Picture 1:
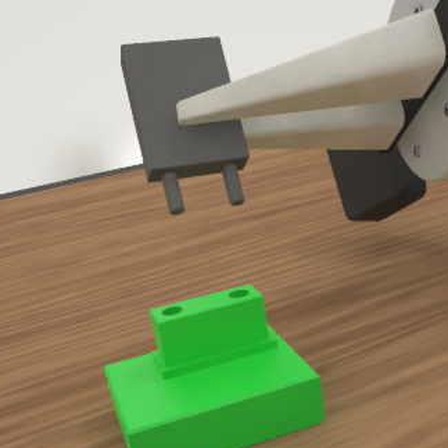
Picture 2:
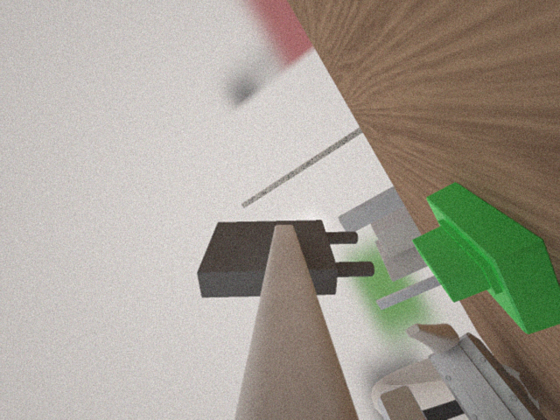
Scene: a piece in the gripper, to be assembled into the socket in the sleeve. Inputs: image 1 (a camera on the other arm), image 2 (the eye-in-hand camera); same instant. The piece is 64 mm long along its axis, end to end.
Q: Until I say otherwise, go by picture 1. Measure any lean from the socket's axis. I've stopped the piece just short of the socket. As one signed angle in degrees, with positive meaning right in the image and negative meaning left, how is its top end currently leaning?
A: -3°
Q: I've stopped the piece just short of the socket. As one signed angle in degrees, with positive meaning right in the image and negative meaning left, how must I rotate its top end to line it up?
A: 3°
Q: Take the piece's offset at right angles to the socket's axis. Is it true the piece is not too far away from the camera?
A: No
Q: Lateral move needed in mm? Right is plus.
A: -6 mm
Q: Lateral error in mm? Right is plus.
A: 6 mm
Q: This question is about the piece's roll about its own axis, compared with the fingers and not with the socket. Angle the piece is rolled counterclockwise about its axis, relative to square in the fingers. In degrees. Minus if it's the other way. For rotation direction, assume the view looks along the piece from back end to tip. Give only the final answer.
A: 7
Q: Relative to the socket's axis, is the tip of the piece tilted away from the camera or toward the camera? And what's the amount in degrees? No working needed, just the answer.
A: Toward, 34 degrees
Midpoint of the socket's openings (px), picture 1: (205, 302)
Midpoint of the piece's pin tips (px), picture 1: (207, 208)
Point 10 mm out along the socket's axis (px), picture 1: (200, 273)
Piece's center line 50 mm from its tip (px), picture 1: (177, 82)
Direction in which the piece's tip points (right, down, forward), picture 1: [0.24, 0.96, -0.15]
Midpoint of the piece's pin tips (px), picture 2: (364, 251)
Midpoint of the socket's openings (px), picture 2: (430, 268)
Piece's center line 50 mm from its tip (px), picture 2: (243, 254)
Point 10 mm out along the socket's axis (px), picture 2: (410, 276)
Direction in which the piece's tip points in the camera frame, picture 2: [1.00, -0.02, 0.00]
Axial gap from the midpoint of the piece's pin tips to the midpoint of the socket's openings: 20 mm
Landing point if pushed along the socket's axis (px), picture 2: (410, 228)
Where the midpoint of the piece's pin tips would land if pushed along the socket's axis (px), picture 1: (216, 260)
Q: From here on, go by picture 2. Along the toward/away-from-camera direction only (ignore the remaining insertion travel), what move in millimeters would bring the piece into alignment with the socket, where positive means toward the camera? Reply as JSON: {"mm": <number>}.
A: {"mm": -35}
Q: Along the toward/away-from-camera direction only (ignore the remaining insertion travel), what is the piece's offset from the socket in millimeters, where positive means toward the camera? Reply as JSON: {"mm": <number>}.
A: {"mm": 35}
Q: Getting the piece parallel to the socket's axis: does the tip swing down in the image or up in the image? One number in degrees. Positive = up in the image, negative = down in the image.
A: 22
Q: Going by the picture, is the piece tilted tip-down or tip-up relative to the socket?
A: tip-down
